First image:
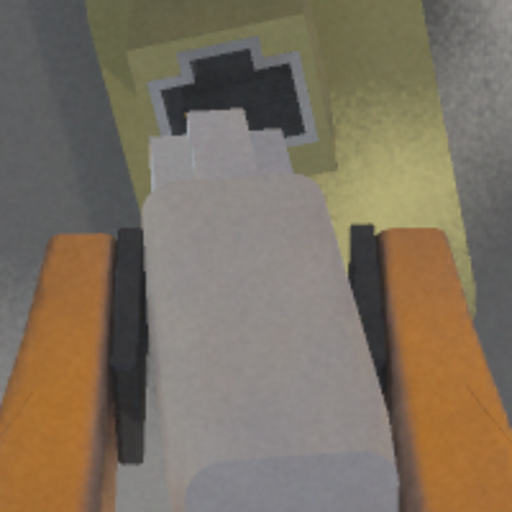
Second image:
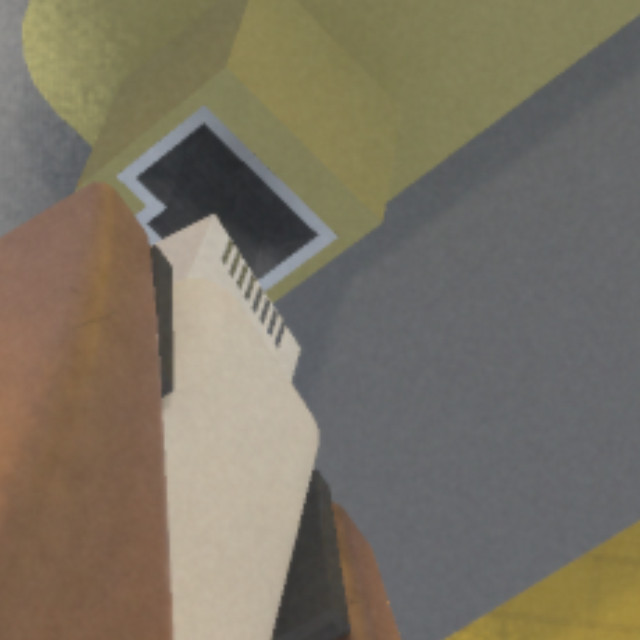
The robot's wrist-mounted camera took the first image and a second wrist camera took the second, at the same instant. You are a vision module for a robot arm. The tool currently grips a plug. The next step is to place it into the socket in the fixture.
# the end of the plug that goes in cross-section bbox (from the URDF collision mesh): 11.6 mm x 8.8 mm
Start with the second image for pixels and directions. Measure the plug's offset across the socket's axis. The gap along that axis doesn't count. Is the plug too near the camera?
No

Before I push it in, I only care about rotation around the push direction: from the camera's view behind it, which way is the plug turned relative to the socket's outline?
Clockwise

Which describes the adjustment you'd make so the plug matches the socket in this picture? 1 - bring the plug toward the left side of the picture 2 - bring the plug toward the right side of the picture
1

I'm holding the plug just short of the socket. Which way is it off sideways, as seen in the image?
Right.

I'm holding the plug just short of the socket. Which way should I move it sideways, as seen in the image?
Left.

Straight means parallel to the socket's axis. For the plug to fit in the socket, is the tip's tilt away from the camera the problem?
Yes

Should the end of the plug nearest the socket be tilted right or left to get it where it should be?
left
